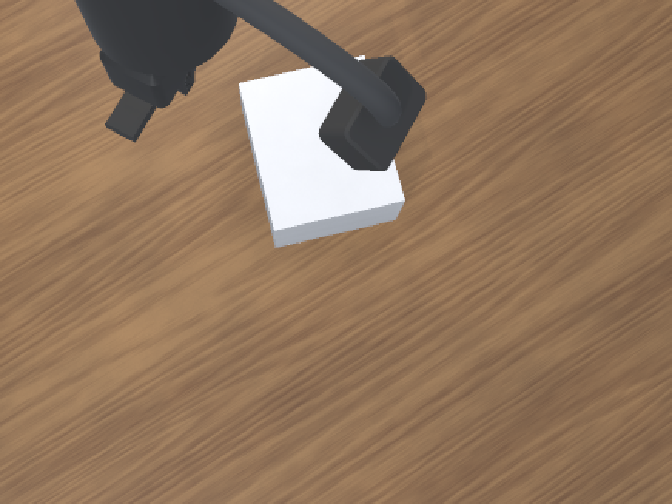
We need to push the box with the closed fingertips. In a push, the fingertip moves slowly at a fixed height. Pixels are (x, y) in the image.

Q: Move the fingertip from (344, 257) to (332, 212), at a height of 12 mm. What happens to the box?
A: It slides along with almost no turn.
